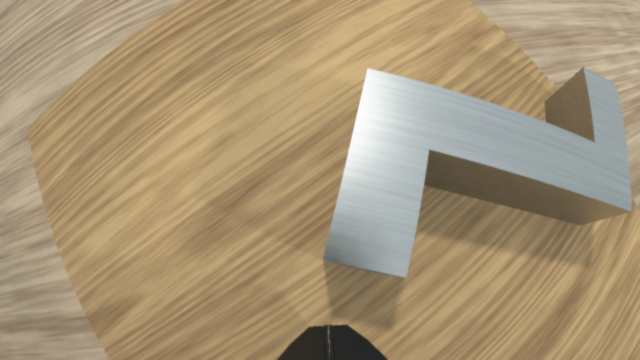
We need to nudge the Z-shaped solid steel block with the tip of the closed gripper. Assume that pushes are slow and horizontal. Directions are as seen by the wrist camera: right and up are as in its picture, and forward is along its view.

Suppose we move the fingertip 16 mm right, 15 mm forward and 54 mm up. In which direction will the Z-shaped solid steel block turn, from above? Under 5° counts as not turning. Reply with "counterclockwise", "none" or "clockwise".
clockwise

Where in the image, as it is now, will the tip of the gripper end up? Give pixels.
[374, 179]

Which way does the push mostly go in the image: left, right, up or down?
up

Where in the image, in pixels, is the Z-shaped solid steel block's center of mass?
[503, 161]
